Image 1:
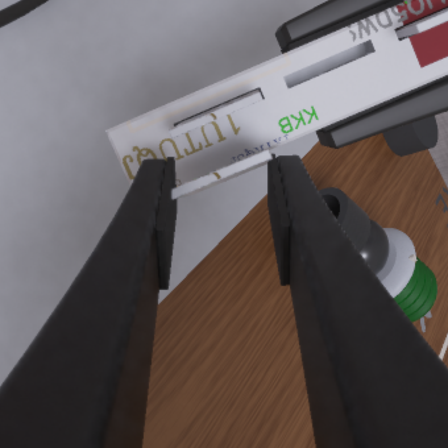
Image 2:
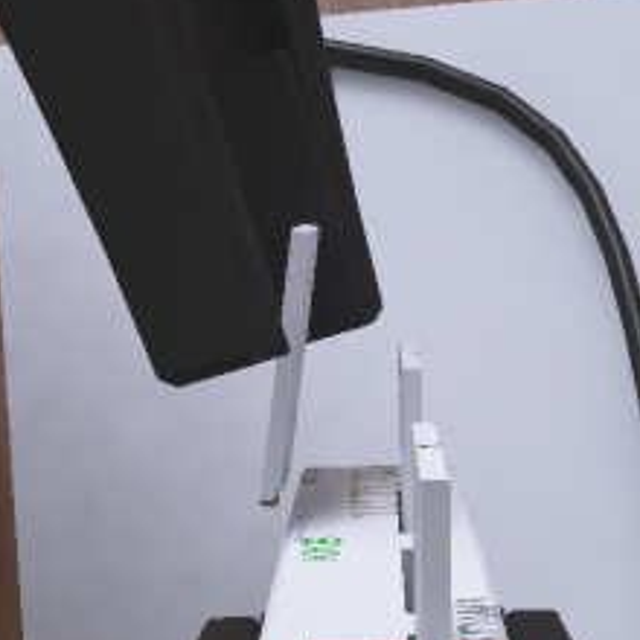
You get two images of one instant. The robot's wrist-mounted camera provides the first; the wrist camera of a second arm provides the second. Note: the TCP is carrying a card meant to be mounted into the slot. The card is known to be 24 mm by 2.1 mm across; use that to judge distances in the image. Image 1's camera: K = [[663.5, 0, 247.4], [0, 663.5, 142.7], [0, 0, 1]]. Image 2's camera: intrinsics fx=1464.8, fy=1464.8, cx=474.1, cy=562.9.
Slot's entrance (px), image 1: [329, 64]
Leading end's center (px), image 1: [232, 174]
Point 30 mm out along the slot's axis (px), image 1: [345, 61]
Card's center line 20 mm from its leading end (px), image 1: [224, 174]
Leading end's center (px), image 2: [276, 487]
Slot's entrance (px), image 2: [420, 577]
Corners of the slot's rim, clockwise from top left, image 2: [400, 548], [432, 547], [443, 612], [405, 613]
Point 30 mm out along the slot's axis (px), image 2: [414, 280]
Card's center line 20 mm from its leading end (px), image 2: [294, 327]
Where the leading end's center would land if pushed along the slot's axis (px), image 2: [276, 507]
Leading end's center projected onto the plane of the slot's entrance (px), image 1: [232, 172]
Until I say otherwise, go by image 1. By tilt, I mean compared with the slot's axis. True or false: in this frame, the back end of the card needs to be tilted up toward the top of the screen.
False
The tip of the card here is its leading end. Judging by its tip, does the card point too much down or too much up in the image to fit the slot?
down
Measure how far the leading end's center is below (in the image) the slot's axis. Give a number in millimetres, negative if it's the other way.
+29.4
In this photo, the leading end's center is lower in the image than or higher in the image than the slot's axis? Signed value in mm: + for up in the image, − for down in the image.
-29.4
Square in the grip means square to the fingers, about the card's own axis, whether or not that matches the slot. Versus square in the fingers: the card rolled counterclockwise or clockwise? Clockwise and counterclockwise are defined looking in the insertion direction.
Counterclockwise
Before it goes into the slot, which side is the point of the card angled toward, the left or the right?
It's angled toward the right.
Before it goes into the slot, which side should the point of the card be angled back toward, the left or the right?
It should be angled back toward the left.
